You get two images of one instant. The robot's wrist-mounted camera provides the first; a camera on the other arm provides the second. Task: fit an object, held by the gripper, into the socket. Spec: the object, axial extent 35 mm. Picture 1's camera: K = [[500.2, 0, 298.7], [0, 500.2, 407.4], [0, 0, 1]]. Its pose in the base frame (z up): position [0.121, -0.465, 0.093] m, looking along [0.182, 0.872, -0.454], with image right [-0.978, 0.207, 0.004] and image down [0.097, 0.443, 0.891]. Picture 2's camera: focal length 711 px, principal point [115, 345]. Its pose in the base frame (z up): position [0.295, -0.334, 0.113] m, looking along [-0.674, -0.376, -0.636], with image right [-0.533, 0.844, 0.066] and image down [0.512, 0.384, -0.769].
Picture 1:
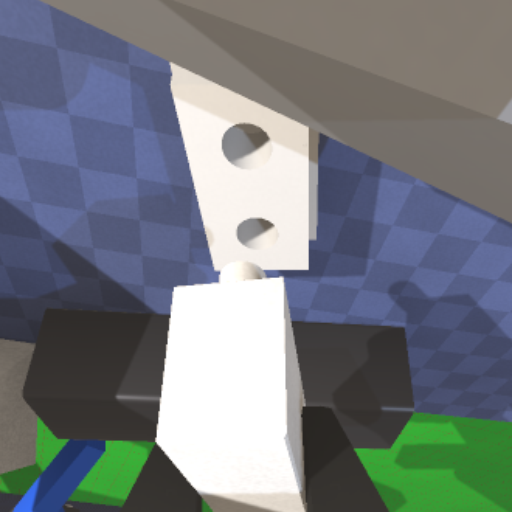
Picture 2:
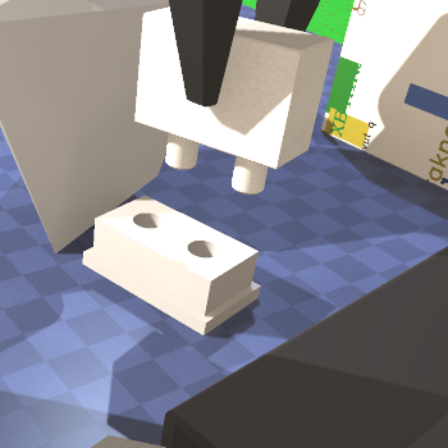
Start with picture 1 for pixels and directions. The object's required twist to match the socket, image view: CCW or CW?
CW
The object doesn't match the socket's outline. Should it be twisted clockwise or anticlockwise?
clockwise
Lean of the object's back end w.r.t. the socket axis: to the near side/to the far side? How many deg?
near side, 2°
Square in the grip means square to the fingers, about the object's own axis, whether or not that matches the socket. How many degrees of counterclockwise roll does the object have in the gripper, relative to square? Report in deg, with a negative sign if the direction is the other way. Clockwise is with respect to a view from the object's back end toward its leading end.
+9
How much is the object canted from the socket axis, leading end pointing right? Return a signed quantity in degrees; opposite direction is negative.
-1
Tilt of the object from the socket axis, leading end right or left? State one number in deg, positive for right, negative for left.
-1
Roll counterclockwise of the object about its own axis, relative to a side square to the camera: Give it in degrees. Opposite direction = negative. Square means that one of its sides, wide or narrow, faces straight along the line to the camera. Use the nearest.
+11
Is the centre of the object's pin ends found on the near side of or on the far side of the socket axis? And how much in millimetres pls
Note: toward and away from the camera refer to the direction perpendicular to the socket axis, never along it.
far side, 8.7 mm
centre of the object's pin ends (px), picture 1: [253, 312]
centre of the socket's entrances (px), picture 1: [252, 194]
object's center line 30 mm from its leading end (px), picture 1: [250, 465]
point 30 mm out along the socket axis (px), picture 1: [245, 327]
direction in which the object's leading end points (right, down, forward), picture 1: [-0.03, -0.88, 0.48]
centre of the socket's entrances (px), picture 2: [175, 234]
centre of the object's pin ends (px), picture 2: [213, 176]
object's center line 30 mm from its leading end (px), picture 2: [232, 47]
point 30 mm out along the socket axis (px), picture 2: [190, 126]
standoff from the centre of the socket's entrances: 20.4 mm
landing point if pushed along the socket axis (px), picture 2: [201, 247]
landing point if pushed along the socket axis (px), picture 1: [257, 231]
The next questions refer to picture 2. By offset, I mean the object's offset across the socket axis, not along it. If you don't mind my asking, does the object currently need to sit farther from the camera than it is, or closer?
farther
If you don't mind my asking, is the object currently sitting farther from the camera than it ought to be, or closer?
closer
